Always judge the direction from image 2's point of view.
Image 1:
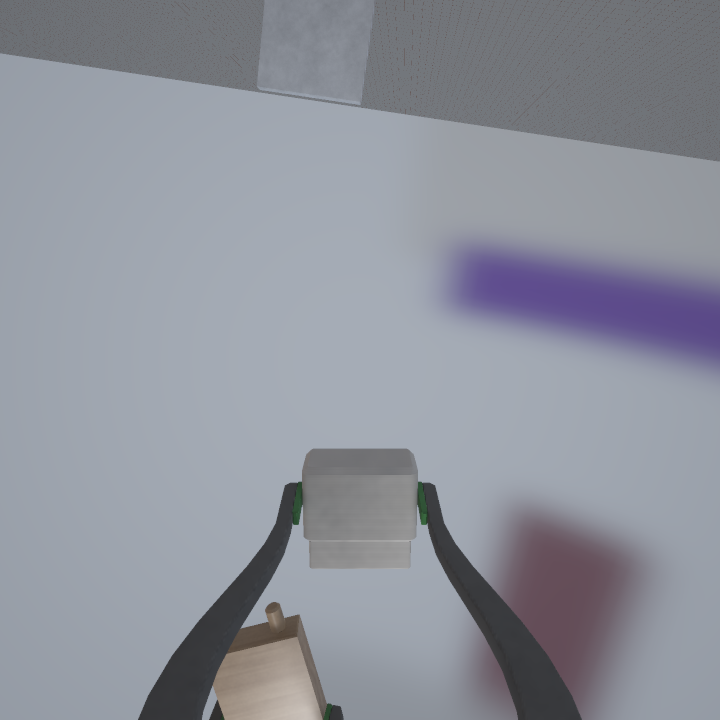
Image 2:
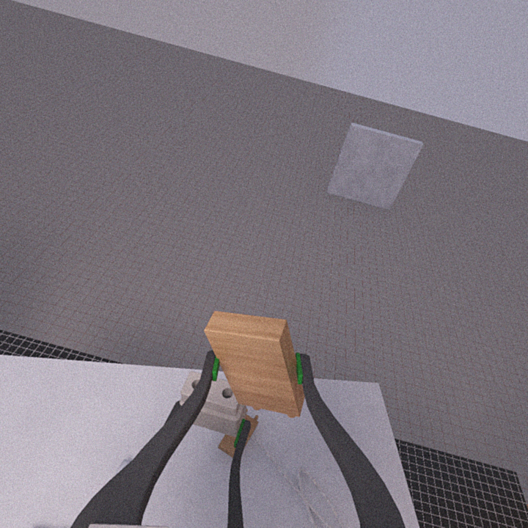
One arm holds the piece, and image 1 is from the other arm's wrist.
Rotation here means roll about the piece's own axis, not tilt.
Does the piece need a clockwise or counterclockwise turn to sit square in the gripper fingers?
Counterclockwise
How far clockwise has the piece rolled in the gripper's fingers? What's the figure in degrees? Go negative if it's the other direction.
17.1
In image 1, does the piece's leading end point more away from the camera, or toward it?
Toward
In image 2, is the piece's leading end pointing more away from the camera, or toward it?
Away
